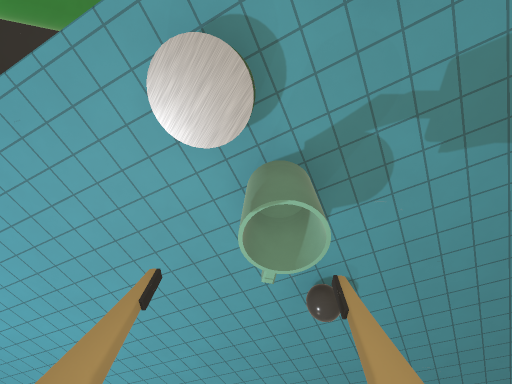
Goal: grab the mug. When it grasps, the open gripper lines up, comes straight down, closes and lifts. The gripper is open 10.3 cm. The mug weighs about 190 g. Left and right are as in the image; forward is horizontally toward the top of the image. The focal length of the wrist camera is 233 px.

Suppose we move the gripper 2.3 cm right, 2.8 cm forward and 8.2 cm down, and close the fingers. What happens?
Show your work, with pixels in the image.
Open fingertips: [220, 177] and [340, 180]
Their height above the table: 4.8 cm
Way in: clear.
The fingers overlap it by 3.8 cm from their tips.
They only catch its edge, so the first finger pushes it aside.
Answer: A finger catches its edge, and pushes it aside.

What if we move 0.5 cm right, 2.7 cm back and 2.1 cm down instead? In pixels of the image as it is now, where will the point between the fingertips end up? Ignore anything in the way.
[255, 281]

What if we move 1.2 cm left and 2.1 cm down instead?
[230, 251]

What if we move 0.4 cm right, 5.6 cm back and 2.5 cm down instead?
[254, 302]
